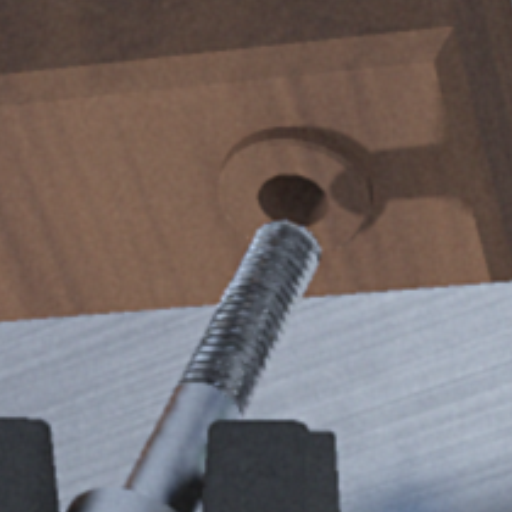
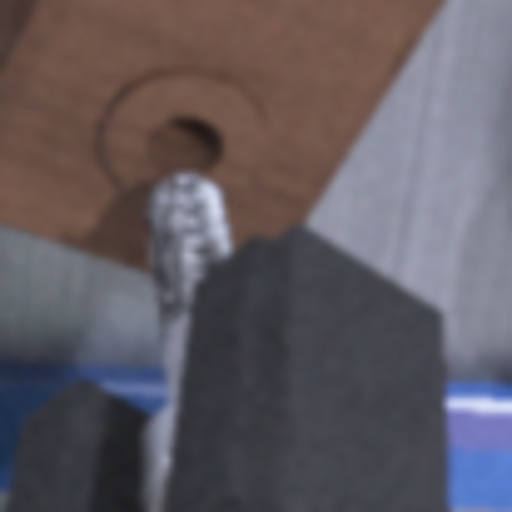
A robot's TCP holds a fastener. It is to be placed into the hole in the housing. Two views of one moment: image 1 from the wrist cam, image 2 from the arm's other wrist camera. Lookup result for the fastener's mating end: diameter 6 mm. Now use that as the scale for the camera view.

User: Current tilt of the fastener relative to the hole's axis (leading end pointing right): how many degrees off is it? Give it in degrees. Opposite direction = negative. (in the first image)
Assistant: 10

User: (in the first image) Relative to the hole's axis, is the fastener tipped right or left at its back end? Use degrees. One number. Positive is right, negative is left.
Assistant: -10

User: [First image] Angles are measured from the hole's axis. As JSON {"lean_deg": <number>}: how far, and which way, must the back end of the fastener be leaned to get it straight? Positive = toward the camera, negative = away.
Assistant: {"lean_deg": 2}

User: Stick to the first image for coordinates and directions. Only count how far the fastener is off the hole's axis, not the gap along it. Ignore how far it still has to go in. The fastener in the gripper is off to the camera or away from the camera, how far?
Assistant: To the camera, 1 mm.

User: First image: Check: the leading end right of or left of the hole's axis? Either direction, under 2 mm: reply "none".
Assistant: none

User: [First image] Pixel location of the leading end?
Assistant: [289, 245]

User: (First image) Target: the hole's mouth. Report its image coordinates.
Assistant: [293, 201]

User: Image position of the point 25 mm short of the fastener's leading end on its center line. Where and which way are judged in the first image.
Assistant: [177, 465]

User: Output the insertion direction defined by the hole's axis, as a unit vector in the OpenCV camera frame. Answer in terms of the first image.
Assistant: [0.11, -0.59, 0.80]

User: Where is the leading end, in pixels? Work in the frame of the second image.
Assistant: [183, 205]

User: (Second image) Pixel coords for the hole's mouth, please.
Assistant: [185, 147]

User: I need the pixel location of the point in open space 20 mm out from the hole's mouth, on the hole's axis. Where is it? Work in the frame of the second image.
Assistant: [176, 315]

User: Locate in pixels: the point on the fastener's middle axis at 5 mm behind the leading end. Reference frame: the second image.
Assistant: [188, 238]

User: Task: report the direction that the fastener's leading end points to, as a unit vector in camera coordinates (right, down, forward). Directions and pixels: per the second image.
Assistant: [-0.22, -0.37, 0.90]

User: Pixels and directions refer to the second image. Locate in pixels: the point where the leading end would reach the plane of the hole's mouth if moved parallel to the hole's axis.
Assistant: [186, 156]

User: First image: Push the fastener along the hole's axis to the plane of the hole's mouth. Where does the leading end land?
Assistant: [301, 196]

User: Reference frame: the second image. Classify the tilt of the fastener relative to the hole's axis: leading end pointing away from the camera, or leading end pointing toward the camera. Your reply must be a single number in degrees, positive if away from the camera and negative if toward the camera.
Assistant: 9

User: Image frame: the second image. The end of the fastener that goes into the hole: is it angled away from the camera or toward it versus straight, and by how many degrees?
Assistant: Away from the camera, 9°
